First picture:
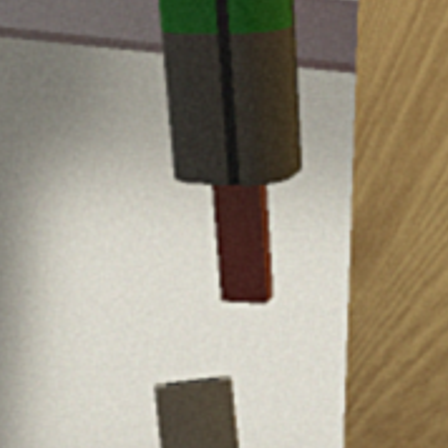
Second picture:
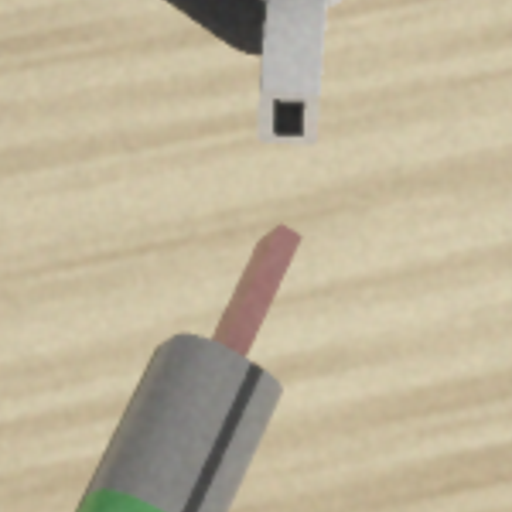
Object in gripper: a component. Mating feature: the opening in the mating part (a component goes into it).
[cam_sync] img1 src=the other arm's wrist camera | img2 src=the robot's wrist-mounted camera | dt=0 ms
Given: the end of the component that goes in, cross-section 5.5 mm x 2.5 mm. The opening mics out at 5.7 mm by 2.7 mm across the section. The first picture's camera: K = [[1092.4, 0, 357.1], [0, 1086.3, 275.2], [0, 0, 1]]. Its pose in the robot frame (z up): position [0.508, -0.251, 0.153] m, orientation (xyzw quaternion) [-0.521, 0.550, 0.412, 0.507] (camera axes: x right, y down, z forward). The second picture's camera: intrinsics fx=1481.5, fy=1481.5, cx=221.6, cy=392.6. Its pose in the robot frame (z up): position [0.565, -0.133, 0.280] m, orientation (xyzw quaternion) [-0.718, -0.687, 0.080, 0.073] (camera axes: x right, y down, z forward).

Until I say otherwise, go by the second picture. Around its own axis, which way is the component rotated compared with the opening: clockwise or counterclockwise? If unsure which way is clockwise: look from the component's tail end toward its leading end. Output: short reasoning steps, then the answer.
Across its leading end, its midline runs from (269, 230) to (291, 244)
Matched to the opening, that would run from (268, 233) to (292, 242)
So it's rolled about 24° clockwise
So: clockwise

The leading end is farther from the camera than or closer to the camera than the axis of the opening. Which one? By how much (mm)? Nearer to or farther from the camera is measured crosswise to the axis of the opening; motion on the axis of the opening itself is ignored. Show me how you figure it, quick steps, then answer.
The second picture: leading end at (280, 237), opening at (288, 118)
The first picture: leading end at (247, 299), opening at (192, 381)
Let g be the gap along the axis, d the offset away from the second picture's camera, and s the offset to the right in the second picture
s ≈ 0.2 mm
In the second picture it looks 11.0 mm out along the axis: 0.84 g + 0.55 d = 11.0
In the first picture it looks 7.0 mm across the axis (right is positive): 1.0 d + 0.02 s = 7.0
Solving: g = 8.5 mm, d = 7.0 mm
So: 7.0 mm farther

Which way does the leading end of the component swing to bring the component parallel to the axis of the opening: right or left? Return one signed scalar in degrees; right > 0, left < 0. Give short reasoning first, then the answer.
Leading end at (280, 237)
20 mm back along its center line: (194, 420)
If it were straight, that would be at (263, 434)
The difference has a component of 70.8 px left
At about 11.18 px/mm, that's 70.8 / 11.18 = 6.3 mm
Its tail end leans asin(6.3 / 20) = 18° that way, so its leading end points right
So: -18
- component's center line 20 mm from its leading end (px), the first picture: (235, 126)
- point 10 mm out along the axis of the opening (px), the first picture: (183, 293)
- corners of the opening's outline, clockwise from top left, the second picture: (274, 100), (303, 102), (301, 136), (273, 134)
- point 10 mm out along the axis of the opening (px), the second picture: (280, 213)
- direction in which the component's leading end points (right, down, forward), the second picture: [0.40, -0.85, 0.33]
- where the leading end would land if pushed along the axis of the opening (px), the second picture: (287, 159)
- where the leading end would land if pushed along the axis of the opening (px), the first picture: (255, 374)
